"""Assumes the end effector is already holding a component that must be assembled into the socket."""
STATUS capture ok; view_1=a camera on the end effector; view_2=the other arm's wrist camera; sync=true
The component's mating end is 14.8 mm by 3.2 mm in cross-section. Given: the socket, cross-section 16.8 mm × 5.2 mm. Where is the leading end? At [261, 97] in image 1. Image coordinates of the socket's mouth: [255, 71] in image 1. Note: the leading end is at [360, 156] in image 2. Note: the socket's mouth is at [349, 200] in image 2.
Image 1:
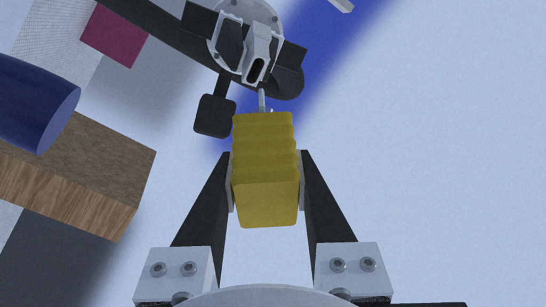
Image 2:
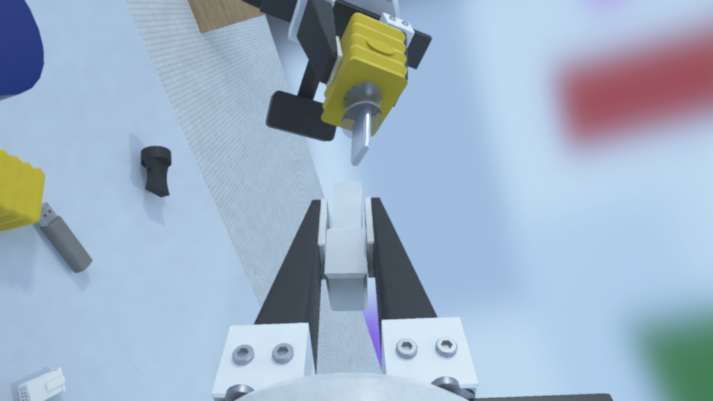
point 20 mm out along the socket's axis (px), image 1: [255, 91]
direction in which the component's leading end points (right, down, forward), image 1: [-0.06, -0.76, 0.65]
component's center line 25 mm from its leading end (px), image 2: [361, 112]
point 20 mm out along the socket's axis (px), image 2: [349, 160]
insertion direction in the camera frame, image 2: [0.00, 0.77, -0.63]
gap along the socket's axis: 20.9 mm
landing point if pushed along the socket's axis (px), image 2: [360, 197]
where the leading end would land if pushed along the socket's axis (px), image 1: [261, 75]
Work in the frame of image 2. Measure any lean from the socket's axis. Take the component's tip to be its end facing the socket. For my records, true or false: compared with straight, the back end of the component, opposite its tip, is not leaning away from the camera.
True
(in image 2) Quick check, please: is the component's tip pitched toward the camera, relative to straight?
No
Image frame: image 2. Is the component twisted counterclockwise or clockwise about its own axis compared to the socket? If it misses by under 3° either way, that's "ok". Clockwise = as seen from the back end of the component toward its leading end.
counterclockwise
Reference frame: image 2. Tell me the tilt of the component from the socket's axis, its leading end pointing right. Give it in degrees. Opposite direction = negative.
-2
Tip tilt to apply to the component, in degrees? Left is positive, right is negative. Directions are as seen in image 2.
-2°
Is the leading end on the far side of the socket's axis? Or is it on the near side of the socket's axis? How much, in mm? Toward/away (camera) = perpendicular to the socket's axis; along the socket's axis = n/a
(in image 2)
1.6 mm to the near side
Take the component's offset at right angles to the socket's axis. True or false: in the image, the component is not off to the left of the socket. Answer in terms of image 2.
True
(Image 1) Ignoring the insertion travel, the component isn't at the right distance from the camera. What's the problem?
It's too far from the camera.
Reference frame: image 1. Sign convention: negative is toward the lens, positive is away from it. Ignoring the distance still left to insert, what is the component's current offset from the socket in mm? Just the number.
2.9
